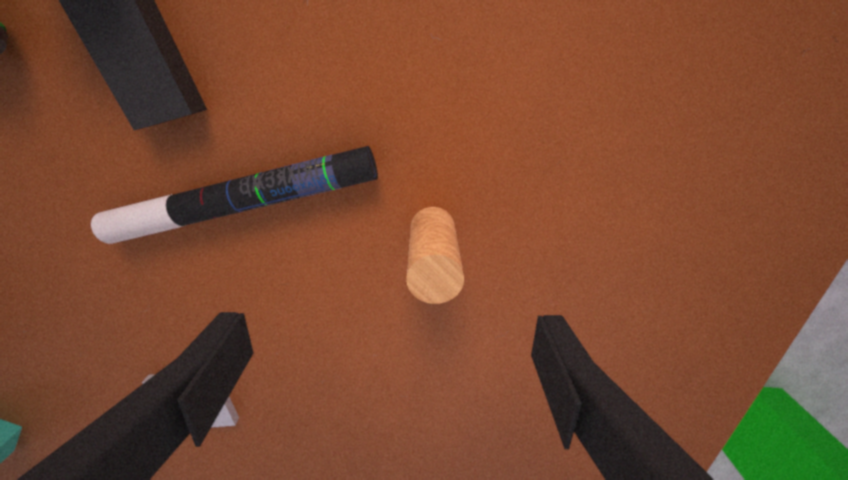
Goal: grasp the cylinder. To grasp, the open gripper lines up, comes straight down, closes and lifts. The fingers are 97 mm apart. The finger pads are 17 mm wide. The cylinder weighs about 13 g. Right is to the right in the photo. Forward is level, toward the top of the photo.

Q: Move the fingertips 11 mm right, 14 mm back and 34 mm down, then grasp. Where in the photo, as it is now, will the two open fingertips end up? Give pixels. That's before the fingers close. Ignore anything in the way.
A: [313, 307] and [533, 308]

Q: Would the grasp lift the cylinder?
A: No
